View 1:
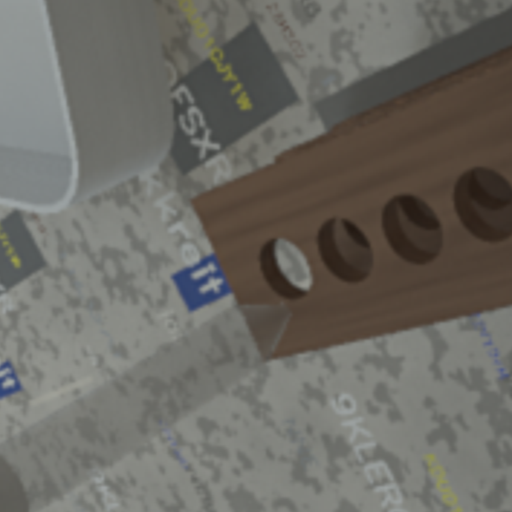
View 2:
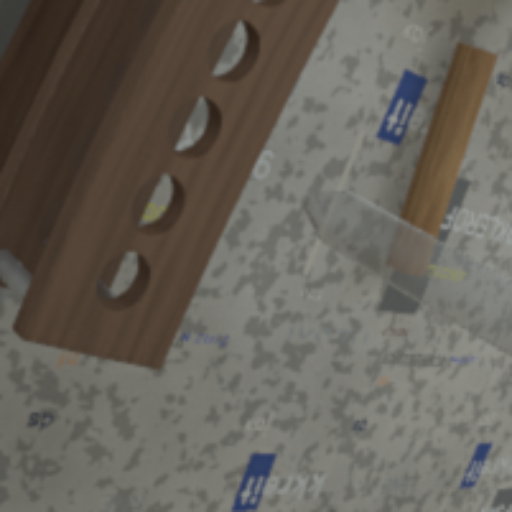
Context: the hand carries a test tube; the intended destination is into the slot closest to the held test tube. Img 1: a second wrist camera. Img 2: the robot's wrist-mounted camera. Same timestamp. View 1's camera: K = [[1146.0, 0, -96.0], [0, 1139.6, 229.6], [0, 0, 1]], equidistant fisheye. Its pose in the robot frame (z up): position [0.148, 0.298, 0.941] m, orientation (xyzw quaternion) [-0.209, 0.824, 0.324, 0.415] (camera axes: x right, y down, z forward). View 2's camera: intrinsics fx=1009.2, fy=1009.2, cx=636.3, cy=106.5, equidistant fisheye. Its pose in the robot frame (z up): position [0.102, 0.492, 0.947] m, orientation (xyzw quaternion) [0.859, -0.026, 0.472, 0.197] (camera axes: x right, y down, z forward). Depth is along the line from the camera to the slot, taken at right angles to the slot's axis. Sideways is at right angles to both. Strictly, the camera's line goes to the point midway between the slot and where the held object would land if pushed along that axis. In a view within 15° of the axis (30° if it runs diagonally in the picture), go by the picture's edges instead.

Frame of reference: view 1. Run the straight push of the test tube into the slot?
Yes. It's lined up and straight, so slide it straight in.
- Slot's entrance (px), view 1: (411, 229)
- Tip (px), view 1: (284, 311)
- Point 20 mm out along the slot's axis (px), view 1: (339, 277)
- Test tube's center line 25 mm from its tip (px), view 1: (162, 389)
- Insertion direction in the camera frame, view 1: [0.82, -0.36, 0.45]
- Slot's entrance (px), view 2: (195, 128)
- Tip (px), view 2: (306, 198)
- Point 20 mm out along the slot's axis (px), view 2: (257, 166)
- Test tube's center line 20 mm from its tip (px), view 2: (388, 247)
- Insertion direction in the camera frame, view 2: [-0.82, -0.31, 0.48]
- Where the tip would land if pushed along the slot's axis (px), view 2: (195, 131)
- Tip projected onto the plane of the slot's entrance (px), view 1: (413, 226)
